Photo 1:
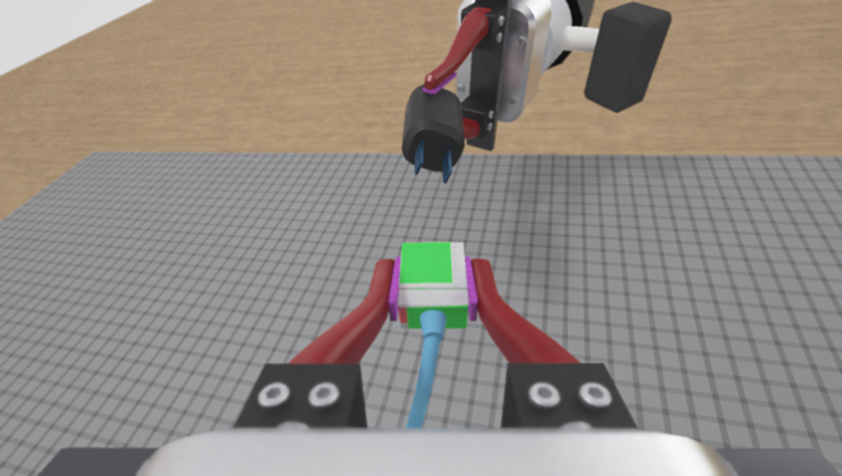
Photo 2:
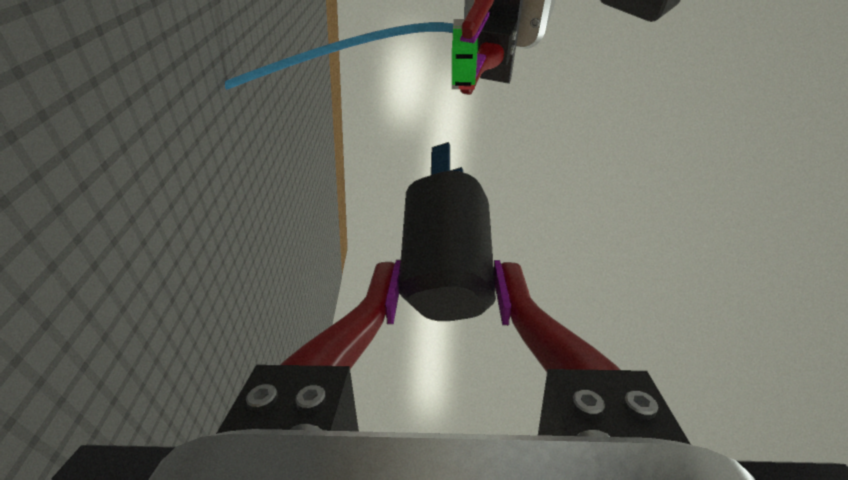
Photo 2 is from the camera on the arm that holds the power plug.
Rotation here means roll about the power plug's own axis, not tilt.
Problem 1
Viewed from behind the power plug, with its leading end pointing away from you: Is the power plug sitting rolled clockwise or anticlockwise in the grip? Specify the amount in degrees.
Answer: anticlockwise, 22 degrees

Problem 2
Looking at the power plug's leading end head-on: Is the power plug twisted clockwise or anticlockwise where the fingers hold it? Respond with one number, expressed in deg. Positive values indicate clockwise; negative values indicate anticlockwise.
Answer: 22

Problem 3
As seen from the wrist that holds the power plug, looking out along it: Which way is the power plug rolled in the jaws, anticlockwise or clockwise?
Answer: anticlockwise

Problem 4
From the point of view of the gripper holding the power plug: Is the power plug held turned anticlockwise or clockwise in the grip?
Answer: anticlockwise
